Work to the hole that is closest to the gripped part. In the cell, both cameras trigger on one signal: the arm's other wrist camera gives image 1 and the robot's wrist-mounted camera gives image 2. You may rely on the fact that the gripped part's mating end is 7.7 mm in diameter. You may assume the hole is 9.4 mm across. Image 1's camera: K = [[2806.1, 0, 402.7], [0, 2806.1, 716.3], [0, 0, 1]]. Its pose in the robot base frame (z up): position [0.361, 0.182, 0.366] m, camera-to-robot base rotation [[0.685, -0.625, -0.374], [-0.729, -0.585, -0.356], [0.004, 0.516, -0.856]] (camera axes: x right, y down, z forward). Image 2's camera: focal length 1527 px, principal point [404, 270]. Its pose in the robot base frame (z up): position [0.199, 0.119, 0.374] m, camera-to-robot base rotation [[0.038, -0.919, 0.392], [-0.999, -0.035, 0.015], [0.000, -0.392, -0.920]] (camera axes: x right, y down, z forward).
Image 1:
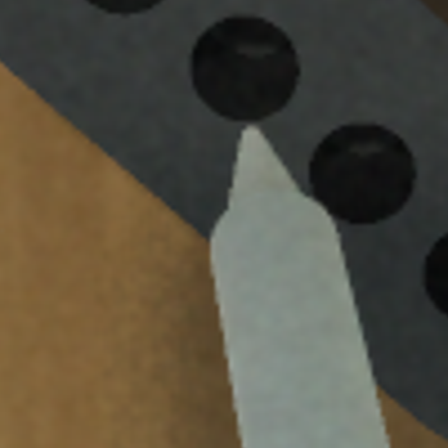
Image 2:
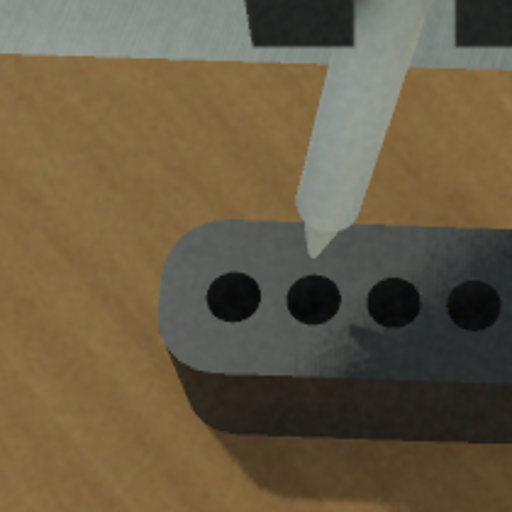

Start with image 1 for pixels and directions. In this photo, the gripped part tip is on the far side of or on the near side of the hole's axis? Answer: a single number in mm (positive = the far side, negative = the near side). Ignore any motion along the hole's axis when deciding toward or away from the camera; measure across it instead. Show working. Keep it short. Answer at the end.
Image 1: tip at [251, 135], hole at [244, 69]
Image 2: tip at [313, 253], hole at [313, 299]
Let g be the gap along the axis, d the offset away from image 1's camera, and s the offset to the right in image 1
s ≈ 1.3 mm
In image 1 it looks 5.1 mm out along the axis: 0.31 g + 0.95 d - 0.01 s = 5.1
In image 2 it looks 7.4 mm out along the axis: 0.38 g - 0.85 d + 0.36 s = 7.4
Solving: g = 17.5 mm, d = -0.3 mm
Answer: -0.3

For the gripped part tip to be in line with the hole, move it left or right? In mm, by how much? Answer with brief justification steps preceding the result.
Tip at [251, 135], hole at [244, 69]
Gap along the axis ≈ 17.5 mm
Pushed straight in, it lands at [259, 66]
Its miss has a component of 14.9 px right
Scale that way ≈ 11.7 px/mm
Offset = 14.9 / 11.7 = 1.3 mm
Answer: left, 1.3 mm

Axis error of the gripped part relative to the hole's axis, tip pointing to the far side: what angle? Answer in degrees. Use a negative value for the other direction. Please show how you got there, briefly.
Tip at [251, 135]
30 mm back along its center line: [289, 319]
If it were straight, that would be at [233, 278]
The difference has a component of 34.8 px to the far side
At about 13.0 px/mm, that's 34.8 / 13.0 = 2.7 mm
Its back end leans asin(2.7 / 30) = 5° that way, so its tip points to the near side
Answer: -5
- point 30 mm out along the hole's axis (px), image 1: [227, 193]
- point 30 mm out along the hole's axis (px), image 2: [303, 226]
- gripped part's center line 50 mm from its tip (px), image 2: [357, 102]
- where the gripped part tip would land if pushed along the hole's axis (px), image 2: [318, 294]
